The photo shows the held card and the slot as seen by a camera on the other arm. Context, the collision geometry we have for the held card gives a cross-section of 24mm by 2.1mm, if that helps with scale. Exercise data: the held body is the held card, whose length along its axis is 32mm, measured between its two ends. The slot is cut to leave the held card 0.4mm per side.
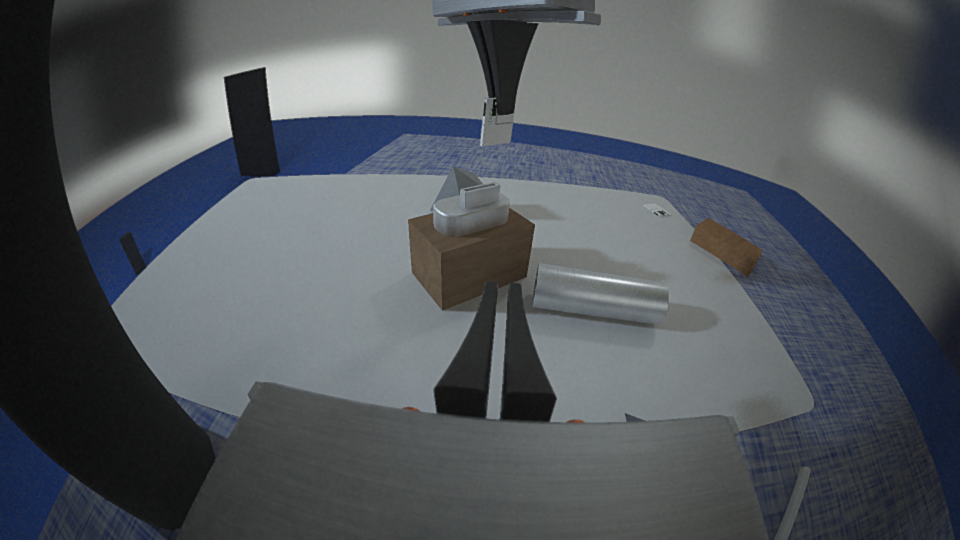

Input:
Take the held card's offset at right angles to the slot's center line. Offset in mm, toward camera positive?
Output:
-6.7 mm
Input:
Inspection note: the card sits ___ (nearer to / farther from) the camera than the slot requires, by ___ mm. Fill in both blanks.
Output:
Farther from, 6.7 mm
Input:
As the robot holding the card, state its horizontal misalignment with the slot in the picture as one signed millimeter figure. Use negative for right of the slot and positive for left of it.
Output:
-8.0 mm
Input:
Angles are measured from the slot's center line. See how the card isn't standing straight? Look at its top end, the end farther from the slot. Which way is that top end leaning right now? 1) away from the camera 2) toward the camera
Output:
2
